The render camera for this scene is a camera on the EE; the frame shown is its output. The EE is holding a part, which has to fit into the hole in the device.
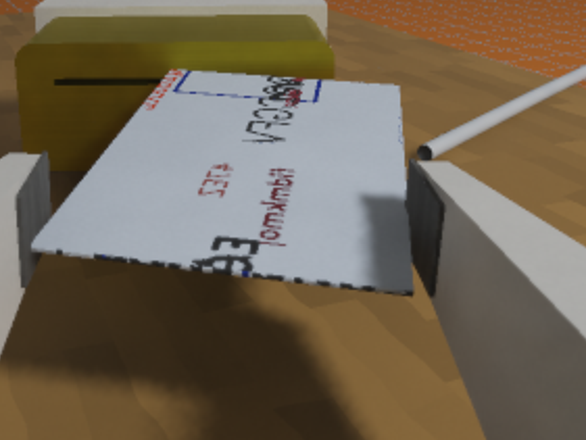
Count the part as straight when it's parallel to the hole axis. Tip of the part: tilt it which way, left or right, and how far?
10.6° to the left
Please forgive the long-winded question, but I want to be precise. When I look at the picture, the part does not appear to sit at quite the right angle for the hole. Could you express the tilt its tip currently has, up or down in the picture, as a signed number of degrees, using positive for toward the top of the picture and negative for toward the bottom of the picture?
+3.5°
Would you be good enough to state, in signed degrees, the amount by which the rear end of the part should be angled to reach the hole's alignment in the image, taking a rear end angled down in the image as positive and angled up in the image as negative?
-3.5°
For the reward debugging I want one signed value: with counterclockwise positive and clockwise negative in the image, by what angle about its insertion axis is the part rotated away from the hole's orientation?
-1.6°
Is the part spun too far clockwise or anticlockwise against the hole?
clockwise
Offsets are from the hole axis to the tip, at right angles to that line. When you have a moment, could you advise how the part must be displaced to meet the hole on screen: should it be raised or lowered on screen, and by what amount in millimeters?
Lowered, 2.2 mm
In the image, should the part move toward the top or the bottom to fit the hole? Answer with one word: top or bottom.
bottom
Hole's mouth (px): [164, 81]
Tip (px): [282, 78]
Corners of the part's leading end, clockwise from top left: [176, 69], [393, 84], [392, 88], [176, 72]
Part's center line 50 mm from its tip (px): [250, 164]
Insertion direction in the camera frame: [0.02, -0.31, 0.95]
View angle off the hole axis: 15.4°
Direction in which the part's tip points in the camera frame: [0.21, -0.36, 0.91]
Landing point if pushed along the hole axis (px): [280, 73]
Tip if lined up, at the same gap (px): [163, 86]
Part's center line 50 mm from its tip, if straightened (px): [303, 150]
